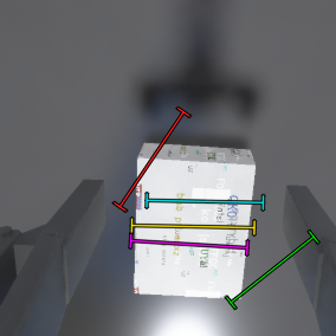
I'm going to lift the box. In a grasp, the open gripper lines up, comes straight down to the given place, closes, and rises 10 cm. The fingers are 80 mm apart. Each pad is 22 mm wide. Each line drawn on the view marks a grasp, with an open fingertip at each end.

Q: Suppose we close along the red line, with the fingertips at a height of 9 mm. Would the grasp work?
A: No
